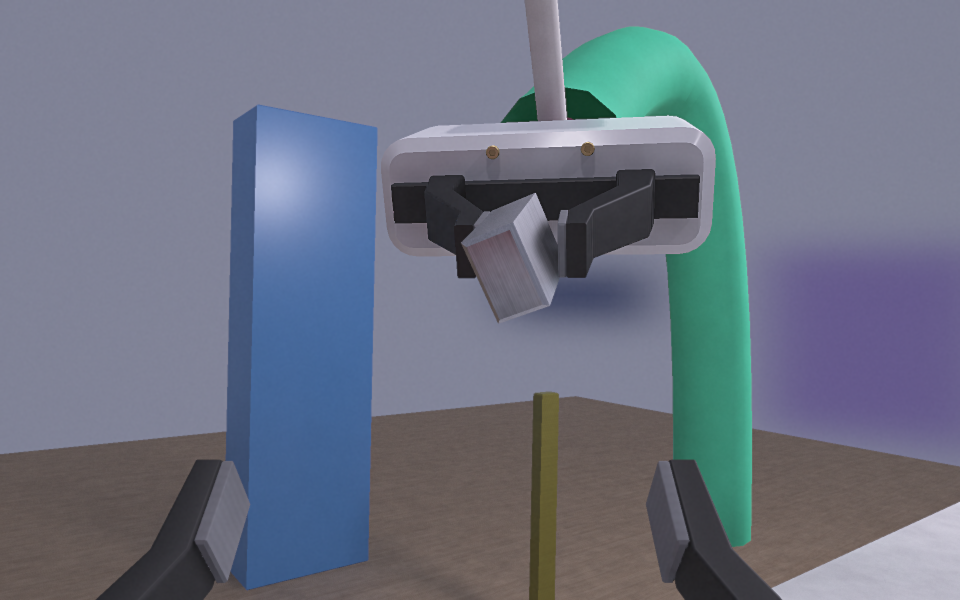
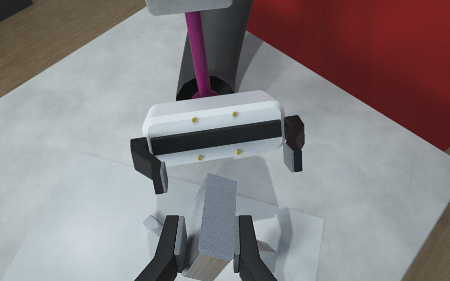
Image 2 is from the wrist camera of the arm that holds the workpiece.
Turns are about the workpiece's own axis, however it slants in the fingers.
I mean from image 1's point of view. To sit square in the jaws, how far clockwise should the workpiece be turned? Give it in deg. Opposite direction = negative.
+22

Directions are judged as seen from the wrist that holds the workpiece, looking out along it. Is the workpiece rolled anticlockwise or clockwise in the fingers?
Clockwise

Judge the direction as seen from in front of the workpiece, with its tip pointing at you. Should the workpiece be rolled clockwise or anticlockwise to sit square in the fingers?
Clockwise
